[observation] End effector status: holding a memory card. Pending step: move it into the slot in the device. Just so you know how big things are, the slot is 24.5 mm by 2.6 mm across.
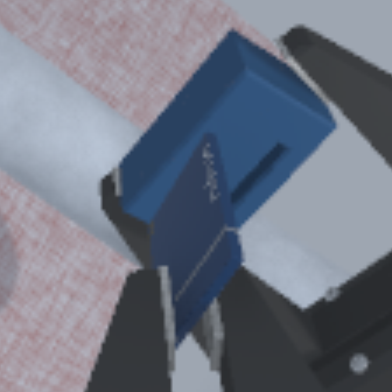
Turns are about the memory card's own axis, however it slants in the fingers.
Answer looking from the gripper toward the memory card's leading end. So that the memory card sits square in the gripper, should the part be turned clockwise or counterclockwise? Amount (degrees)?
counterclockwise, 24.7 degrees
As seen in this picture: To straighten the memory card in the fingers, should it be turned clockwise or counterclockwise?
counterclockwise
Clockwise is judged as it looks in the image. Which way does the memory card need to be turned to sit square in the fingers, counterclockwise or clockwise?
counterclockwise
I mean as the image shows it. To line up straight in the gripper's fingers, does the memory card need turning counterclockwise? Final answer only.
yes
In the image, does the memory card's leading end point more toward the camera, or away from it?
away
